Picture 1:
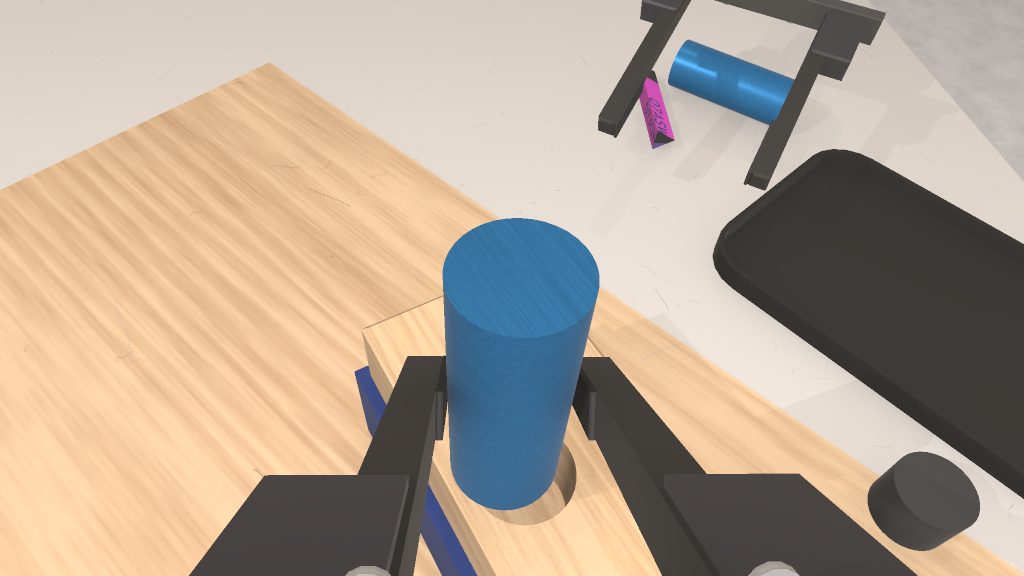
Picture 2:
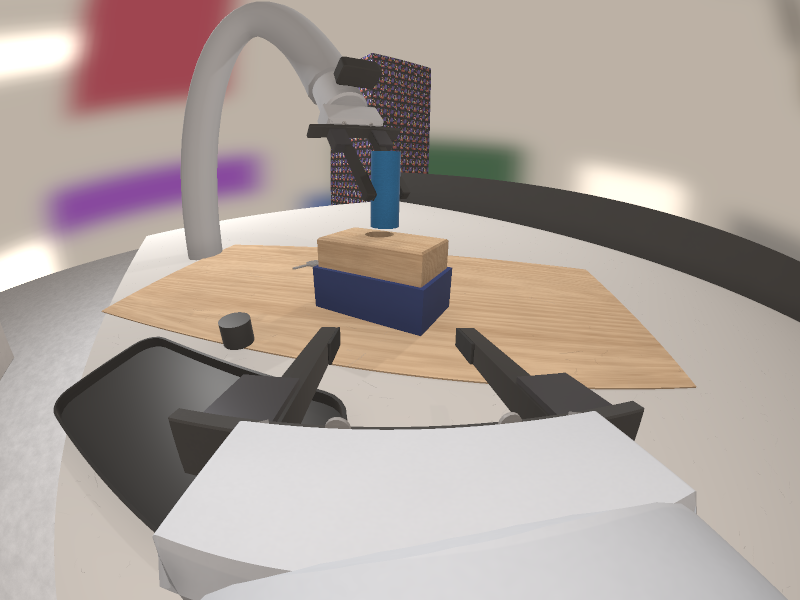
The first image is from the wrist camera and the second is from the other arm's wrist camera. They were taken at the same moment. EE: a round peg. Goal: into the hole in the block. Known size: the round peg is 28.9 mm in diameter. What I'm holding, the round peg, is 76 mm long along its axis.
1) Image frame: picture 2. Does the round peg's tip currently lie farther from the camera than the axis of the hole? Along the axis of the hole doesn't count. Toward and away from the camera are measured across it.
Yes
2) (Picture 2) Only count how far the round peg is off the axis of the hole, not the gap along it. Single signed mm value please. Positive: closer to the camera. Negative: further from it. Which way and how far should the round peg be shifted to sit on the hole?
2
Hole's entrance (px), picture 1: [523, 471]
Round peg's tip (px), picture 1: [503, 457]
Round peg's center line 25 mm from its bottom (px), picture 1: [508, 411]
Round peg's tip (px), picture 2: [384, 226]
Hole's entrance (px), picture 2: [379, 234]
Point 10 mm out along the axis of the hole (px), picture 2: [379, 224]
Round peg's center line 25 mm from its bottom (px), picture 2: [385, 201]
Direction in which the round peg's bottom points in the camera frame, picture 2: [-0.03, 0.91, 0.40]
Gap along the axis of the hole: 8 mm
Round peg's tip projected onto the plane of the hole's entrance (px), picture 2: [384, 233]
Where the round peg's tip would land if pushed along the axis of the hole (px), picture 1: [502, 470]
